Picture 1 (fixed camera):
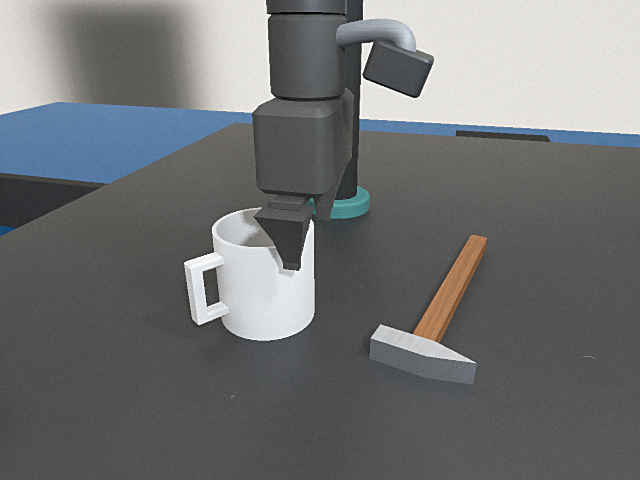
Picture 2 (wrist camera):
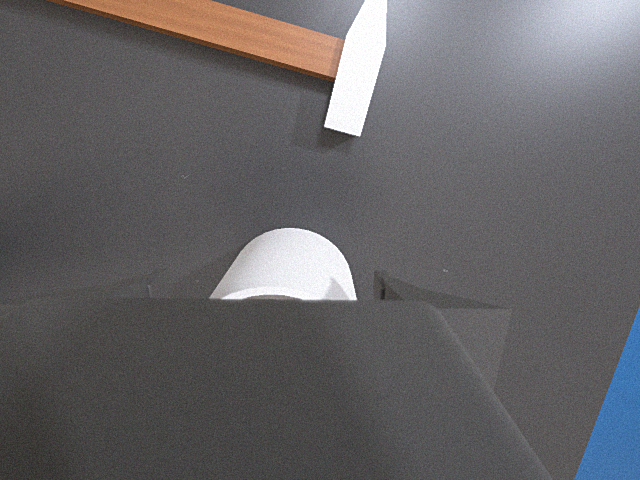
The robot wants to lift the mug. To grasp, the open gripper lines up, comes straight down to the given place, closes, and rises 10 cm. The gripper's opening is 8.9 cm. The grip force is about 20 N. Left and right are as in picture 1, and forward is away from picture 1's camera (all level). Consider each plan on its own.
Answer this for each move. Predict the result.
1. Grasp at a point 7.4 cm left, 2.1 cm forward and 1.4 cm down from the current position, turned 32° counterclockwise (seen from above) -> A finger hits the mug on the way in.
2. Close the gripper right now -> It slips out as the fingers close.
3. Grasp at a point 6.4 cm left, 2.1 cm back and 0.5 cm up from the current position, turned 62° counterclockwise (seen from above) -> It slips out as the fingers close.
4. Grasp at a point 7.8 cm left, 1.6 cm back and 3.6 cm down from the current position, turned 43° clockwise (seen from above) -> It's held firmly, and lifts cleanly.
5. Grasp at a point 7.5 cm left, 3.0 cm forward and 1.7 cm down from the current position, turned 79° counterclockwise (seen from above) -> It's held firmly, and lifts cleanly.
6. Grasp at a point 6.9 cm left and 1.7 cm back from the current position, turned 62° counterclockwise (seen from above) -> It slips out as the fingers close.
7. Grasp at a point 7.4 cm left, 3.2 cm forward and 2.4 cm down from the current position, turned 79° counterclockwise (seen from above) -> It's held firmly, and lifts cleanly.
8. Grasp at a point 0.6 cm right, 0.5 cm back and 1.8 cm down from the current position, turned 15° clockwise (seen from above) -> A finger catches its edge, and pushes it aside.
